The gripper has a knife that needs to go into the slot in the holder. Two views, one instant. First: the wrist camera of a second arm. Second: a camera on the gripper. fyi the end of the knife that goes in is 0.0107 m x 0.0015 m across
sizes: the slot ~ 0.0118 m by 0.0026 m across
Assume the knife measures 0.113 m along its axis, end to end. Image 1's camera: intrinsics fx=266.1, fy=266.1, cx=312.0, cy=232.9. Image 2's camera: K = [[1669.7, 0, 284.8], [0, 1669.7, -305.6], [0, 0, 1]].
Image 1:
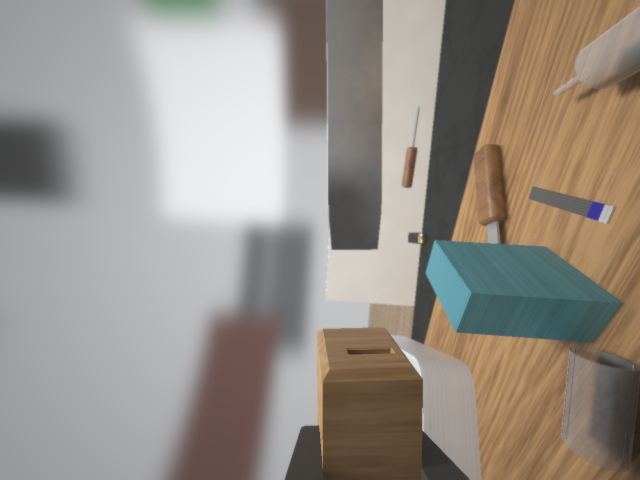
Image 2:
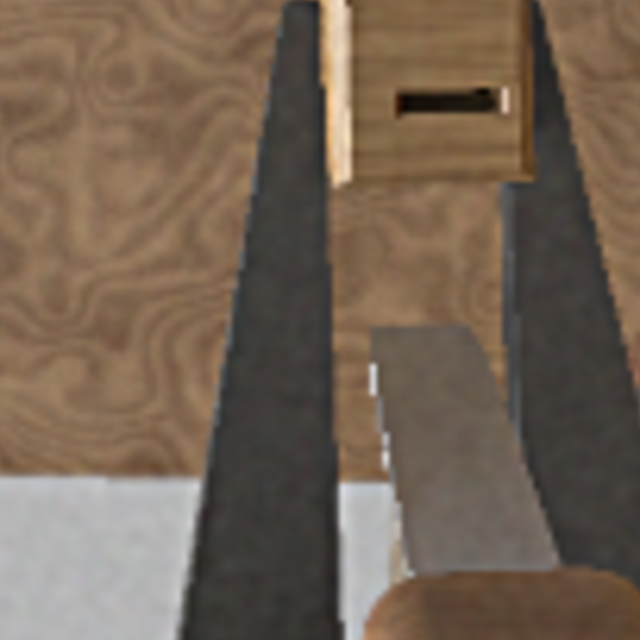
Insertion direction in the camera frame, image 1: [0.01, 1.00, 0.06]
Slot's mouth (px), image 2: (450, 102)
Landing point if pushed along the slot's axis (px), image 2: (393, 231)

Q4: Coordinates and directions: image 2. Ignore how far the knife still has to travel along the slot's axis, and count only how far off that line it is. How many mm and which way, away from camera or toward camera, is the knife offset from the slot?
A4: 12 mm away from the camera.
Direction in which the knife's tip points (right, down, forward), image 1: [0.01, 1.00, 0.06]

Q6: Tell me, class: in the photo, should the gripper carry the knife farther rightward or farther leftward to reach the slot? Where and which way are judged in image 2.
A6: It should carry it farther rightward.

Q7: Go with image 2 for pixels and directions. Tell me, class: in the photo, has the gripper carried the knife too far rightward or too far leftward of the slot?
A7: It has carried it too far leftward.
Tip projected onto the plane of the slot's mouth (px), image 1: (354, 386)
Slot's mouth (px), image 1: (370, 350)
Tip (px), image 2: (419, 328)
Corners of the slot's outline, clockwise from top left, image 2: (399, 92), (501, 89), (502, 111), (399, 115)
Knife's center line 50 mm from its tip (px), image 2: (495, 614)
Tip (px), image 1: (354, 249)
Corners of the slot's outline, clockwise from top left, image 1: (347, 348), (390, 347), (393, 352), (349, 353)
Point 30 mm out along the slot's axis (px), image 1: (370, 238)
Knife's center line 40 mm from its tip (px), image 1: (354, 45)

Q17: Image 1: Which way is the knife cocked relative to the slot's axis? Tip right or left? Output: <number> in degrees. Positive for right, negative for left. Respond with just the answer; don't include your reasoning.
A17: 0

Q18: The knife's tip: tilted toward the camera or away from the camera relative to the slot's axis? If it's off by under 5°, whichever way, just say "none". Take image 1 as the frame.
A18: none

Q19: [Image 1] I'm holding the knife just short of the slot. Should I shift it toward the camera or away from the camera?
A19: I should shift it away from the camera.

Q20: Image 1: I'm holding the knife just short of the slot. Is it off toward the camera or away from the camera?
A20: It's off toward the camera.
